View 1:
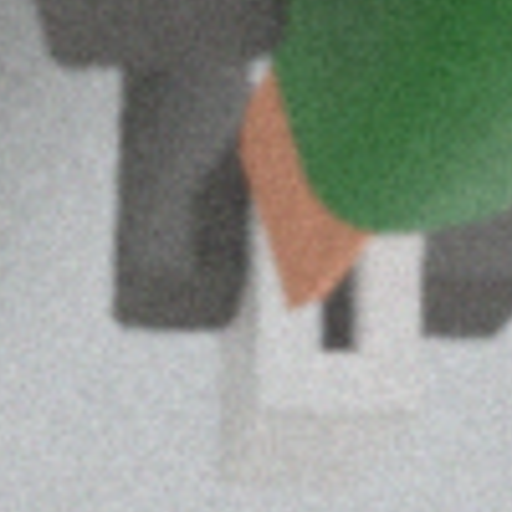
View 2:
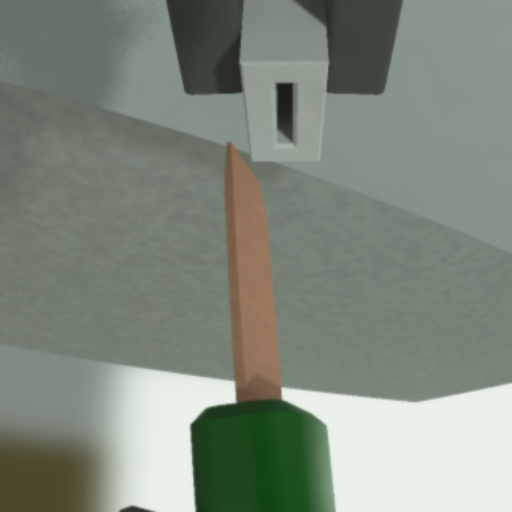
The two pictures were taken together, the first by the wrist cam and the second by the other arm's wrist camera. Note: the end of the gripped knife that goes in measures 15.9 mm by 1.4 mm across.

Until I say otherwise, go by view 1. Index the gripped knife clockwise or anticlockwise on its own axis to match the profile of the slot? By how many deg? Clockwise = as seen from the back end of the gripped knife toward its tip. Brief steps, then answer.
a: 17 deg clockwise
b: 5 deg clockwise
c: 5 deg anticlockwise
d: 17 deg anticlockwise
Across its tip, its midline runs from (243, 145) to (291, 311)
Matched to the slot, that would run from (268, 143) to (266, 314)
So it's rolled about 17° anticlockwise
Answer: a
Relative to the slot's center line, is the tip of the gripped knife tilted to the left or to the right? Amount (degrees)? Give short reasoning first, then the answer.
Tip at (267, 227)
30 mm back along its center line: (346, 108)
If it were straight, that would be at (305, 120)
The difference has a component of 40.9 px to the right
At about 15.53 px/mm, that's 40.9 / 15.53 = 2.6 mm
Its back end leans asin(2.6 / 30) = 5° that way, so its tip points to the left
Answer: left, 5 deg
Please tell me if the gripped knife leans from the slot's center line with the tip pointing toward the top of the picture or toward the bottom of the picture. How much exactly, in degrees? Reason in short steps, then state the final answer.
Tip at (267, 227)
30 mm back along its center line: (346, 108)
If it were straight, that would be at (305, 120)
The difference has a component of 13.7 px toward the top of the picture
At about 14.63 px/mm, that's 13.7 / 14.63 = 0.9 mm
Its back end leans asin(0.9 / 30) = 2° that way, so its tip points toward the bottom of the picture
Answer: down, 2 deg
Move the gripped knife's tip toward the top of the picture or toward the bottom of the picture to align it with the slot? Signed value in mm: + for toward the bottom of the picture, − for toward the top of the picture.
-0.6
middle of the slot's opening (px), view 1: (339, 249)
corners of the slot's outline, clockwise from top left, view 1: (323, 148), (358, 149), (355, 352), (320, 351)
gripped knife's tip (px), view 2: (244, 165)
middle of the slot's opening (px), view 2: (284, 118)
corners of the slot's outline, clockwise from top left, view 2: (275, 85), (293, 85), (292, 146), (277, 146)
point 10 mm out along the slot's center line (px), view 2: (284, 165)
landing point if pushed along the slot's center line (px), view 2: (246, 120)
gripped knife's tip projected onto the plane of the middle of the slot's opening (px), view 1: (258, 254)
